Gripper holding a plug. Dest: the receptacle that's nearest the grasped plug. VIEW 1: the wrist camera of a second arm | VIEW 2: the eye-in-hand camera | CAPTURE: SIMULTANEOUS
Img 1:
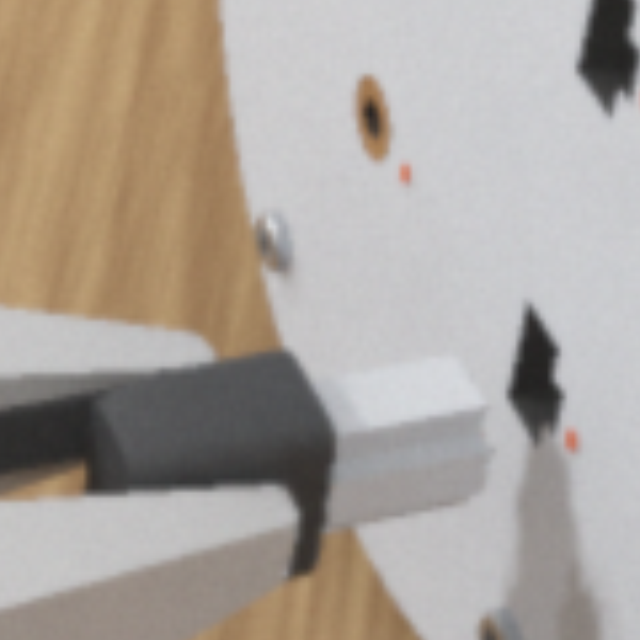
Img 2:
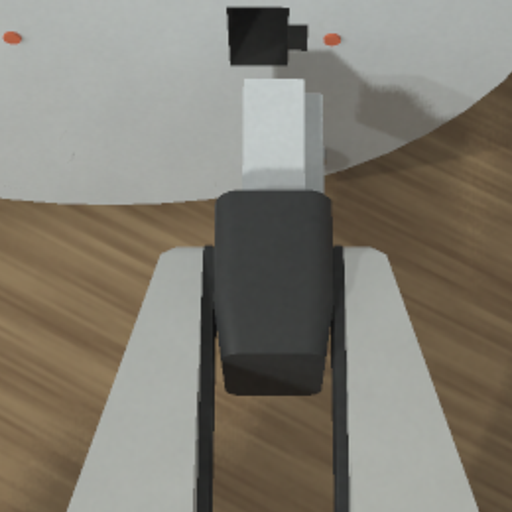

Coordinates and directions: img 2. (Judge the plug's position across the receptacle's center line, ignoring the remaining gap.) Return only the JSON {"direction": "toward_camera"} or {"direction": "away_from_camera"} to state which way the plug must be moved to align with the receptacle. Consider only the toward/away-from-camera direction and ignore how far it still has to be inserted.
{"direction": "toward_camera"}
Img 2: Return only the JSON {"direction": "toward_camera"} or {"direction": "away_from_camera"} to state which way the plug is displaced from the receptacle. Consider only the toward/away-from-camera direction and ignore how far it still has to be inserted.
{"direction": "away_from_camera"}
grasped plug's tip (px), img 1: (464, 428)
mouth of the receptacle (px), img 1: (532, 374)
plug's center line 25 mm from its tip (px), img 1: (191, 483)
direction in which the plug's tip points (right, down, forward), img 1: [0.91, -0.15, 0.38]
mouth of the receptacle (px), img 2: (258, 37)
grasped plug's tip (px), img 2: (273, 103)
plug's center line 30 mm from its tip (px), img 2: (273, 353)
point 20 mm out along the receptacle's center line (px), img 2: (257, 195)
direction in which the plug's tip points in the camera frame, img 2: [-0.01, -0.93, 0.38]
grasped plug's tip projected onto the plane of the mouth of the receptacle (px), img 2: (273, 53)
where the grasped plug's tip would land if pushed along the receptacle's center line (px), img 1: (535, 414)
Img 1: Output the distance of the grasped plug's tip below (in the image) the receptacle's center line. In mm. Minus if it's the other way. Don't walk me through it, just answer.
+3.5
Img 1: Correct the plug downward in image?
No
